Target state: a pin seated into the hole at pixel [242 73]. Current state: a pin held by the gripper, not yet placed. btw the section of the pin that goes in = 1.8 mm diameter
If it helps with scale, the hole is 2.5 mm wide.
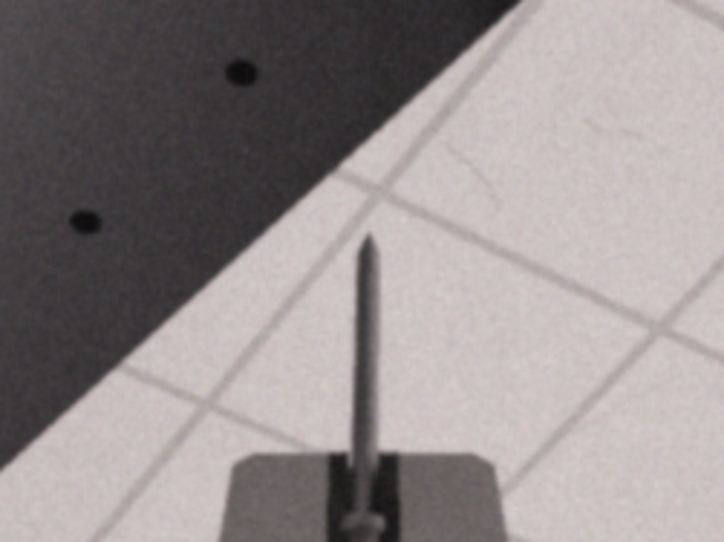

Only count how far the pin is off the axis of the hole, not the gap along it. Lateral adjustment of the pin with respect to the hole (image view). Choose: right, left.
Left
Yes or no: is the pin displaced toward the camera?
No
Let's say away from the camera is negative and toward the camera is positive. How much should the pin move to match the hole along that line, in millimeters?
+9.3 mm
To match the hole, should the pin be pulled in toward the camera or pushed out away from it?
Pulled in
